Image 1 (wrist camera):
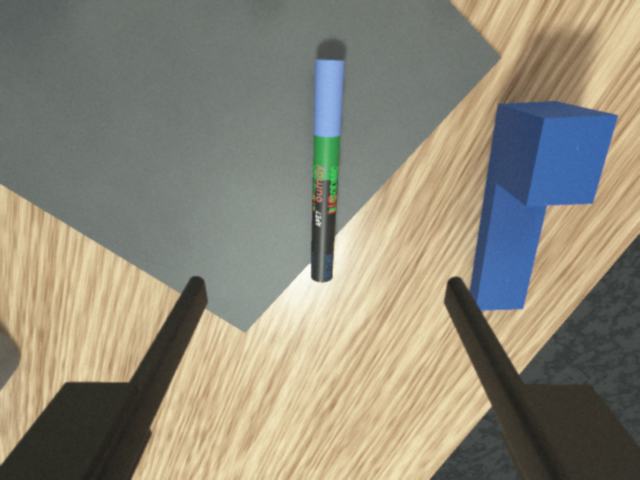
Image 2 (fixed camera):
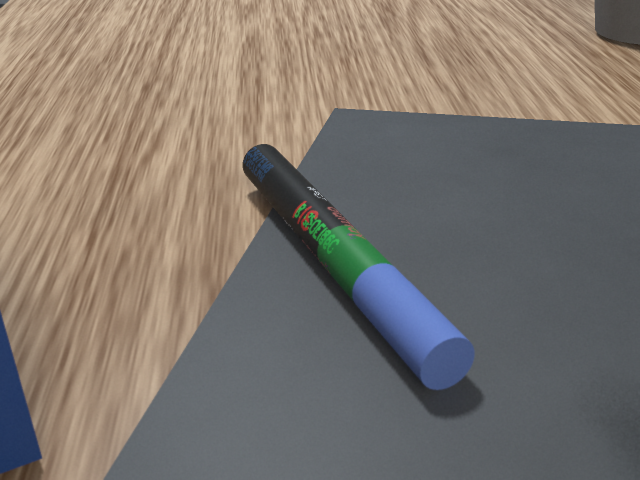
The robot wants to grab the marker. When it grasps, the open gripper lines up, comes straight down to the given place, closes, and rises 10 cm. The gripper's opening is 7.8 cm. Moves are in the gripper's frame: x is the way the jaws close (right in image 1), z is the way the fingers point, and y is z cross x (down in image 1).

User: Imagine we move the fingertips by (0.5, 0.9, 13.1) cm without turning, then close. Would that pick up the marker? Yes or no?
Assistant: Yes

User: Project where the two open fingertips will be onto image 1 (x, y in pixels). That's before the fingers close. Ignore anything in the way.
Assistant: (273, 188) and (394, 187)

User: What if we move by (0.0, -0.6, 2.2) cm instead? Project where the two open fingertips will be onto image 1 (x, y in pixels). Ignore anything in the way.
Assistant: (221, 243) and (430, 243)

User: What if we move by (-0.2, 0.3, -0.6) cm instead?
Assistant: (198, 307) and (442, 308)

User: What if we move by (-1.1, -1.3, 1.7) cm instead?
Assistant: (185, 231) and (405, 231)

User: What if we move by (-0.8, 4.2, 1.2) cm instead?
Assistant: (210, 360) and (402, 361)

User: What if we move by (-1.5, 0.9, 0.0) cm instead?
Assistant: (166, 310) and (394, 311)

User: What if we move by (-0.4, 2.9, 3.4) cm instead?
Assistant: (227, 300) and (403, 300)

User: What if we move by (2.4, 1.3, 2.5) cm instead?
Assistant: (288, 282) and (482, 282)

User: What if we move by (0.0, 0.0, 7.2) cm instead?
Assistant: (247, 208) and (403, 208)
